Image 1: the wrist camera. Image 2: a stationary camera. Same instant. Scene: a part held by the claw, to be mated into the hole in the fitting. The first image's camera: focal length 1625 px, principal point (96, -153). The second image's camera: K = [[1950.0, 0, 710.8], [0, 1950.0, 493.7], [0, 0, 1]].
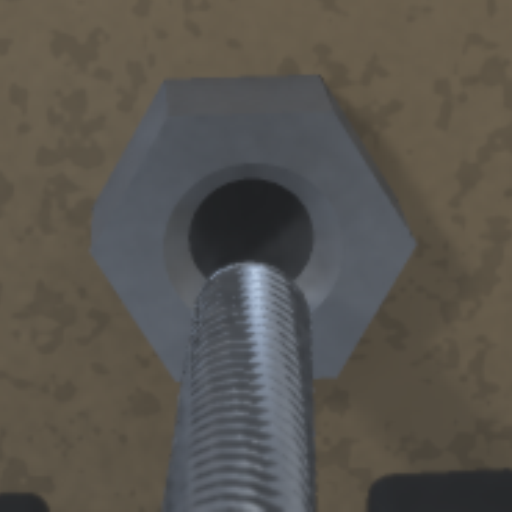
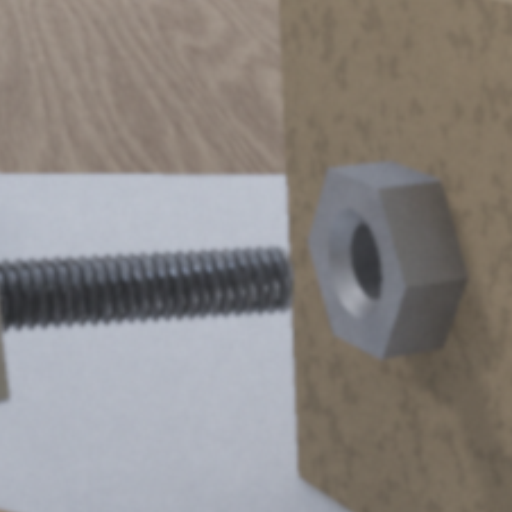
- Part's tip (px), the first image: (251, 316)
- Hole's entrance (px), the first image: (253, 248)
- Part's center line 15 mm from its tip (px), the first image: (245, 420)
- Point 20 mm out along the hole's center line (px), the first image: (279, 387)
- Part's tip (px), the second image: (283, 279)
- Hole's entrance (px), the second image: (354, 263)
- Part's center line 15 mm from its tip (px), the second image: (153, 287)
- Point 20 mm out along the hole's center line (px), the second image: (193, 287)
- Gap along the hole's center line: 8.8 mm
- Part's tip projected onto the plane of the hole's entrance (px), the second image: (351, 269)
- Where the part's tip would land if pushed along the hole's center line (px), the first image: (242, 260)
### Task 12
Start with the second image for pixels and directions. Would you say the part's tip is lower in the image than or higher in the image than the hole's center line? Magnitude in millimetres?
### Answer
0.6 mm lower
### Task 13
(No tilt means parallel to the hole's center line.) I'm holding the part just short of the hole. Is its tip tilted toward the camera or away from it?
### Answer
Toward the camera.
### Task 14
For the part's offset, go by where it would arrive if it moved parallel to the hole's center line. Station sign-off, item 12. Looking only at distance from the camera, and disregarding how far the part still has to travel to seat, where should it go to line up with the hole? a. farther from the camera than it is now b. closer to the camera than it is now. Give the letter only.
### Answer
b
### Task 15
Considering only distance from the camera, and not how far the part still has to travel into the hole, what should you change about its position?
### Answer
Move it closer to the camera
